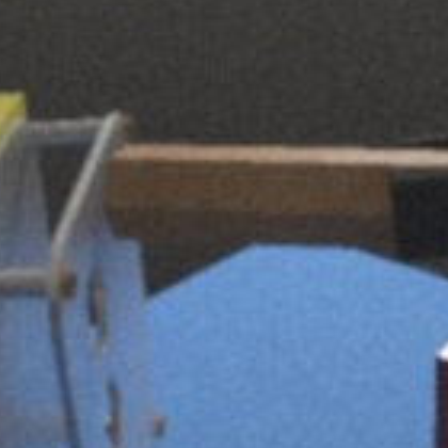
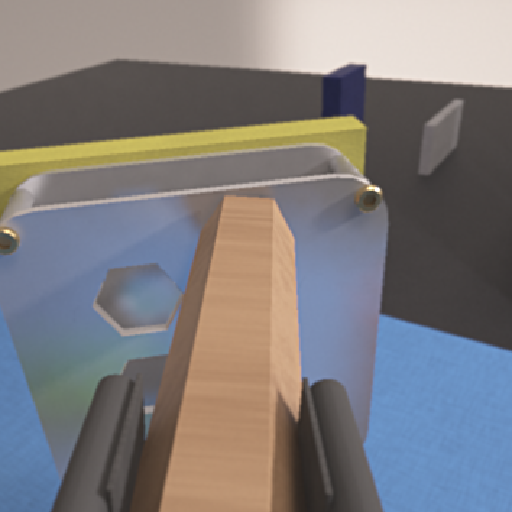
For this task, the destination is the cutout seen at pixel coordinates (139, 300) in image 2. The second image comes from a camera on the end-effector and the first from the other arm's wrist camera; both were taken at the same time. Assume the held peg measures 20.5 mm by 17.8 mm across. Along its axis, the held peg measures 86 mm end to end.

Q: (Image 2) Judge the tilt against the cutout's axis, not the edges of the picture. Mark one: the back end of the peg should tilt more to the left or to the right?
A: right
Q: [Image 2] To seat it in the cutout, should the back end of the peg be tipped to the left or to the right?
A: right
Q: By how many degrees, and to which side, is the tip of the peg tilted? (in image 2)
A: 12° to the right
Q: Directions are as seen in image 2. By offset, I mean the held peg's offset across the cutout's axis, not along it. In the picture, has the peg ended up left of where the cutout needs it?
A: No
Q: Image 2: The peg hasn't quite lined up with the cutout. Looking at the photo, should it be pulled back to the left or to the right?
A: It should be pulled back to the left.
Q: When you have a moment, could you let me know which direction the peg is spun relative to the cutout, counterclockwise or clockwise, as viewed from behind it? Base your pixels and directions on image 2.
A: Clockwise
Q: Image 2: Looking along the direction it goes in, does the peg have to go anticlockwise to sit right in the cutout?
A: Yes
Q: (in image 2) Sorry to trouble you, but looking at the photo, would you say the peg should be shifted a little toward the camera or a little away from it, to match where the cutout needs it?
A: away
